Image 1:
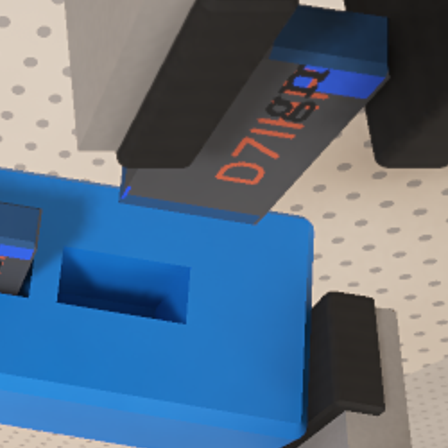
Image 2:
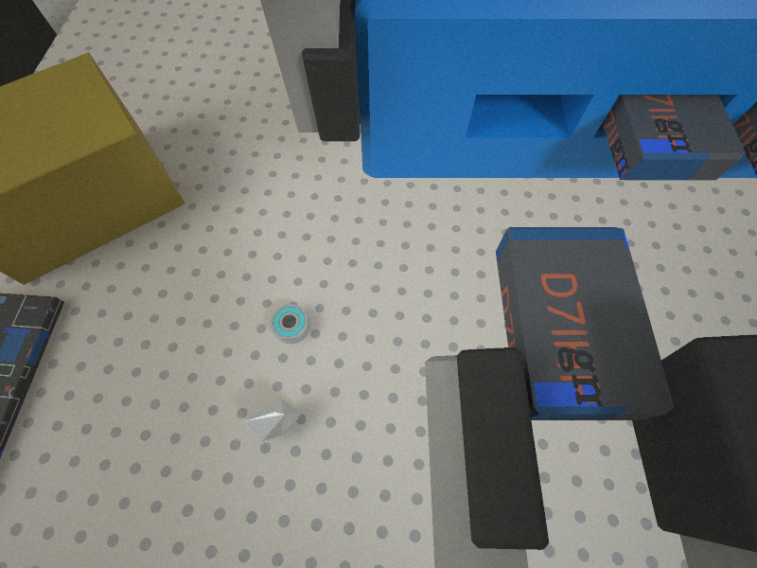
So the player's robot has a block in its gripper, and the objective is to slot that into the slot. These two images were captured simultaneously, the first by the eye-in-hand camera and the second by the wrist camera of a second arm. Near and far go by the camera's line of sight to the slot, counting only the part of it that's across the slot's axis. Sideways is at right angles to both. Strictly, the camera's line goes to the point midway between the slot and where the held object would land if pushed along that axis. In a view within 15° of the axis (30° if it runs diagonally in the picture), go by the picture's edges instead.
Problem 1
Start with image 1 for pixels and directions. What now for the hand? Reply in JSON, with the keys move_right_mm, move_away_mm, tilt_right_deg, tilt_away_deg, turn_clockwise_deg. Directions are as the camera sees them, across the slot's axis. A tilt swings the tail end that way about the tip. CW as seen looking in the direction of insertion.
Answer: {"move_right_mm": 0.2, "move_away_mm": 0.8, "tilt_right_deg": 0, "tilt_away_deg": 0, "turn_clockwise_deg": 0}
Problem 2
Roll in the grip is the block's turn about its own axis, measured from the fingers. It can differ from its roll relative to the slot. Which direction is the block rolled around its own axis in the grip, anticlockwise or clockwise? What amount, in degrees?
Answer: 10.6° clockwise
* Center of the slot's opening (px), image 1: (124, 284)
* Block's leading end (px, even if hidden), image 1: (186, 193)
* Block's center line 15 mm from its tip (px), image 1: (250, 103)
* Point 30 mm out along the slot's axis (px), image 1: (218, 152)
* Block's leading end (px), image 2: (555, 236)
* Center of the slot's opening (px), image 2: (526, 117)
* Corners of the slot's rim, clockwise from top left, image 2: (476, 94), (594, 94), (570, 137), (465, 137)
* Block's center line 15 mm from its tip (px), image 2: (576, 338)
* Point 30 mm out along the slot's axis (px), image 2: (558, 281)
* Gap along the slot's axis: 23 mm
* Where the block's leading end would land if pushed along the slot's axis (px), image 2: (530, 114)
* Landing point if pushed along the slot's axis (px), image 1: (119, 288)
